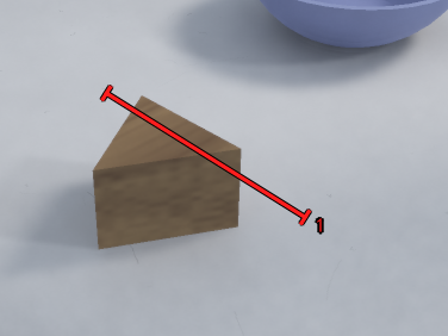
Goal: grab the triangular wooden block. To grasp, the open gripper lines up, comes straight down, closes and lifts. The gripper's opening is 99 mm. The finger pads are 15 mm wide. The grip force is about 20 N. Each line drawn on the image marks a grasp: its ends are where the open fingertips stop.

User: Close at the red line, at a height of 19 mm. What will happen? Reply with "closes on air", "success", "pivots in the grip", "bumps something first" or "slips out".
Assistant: success
